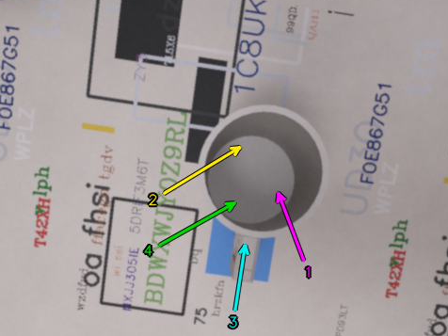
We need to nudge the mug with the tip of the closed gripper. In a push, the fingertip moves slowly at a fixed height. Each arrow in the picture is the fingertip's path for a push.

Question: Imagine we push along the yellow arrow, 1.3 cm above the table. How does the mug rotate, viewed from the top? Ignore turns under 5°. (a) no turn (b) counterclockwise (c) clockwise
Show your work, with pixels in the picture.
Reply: The push goes from (164, 193) to (239, 147).
In the picture, it goes mostly right.
The center of mass is at (253, 187).
The push's line passes above the center of mass.
Pushing right, above the center of mass, turns it clockwise.
Answer: c
